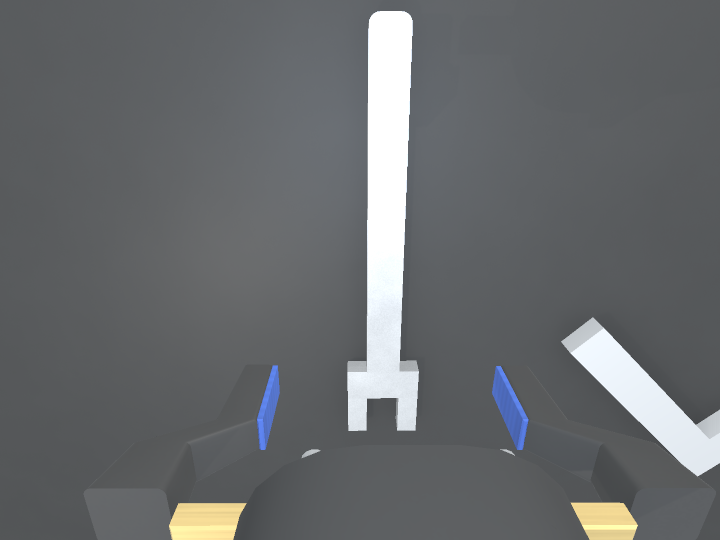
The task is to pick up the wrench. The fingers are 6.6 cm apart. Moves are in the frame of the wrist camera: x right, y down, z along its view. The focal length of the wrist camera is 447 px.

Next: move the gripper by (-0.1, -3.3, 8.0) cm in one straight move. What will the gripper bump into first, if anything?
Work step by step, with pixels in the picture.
Path of the gripper's tip: (386, 378) to (375, 271)
Height above the table: 13.9 cm to 5.2 cm
Nothing is in the way.
Answer: Nothing
